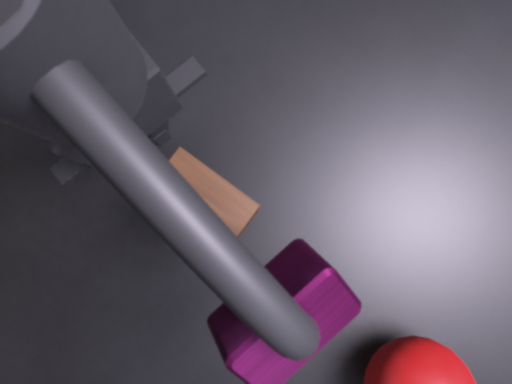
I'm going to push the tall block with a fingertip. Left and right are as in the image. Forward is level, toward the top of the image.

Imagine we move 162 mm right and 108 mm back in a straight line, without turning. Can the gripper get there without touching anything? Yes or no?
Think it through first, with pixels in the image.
Path of the gripper's tip: [154, 141] to [432, 325]
Height above the table: 17 mm to 17 mm
After 21 mm, the body of the gripper hits the tall block at [180, 146].
Answer: No
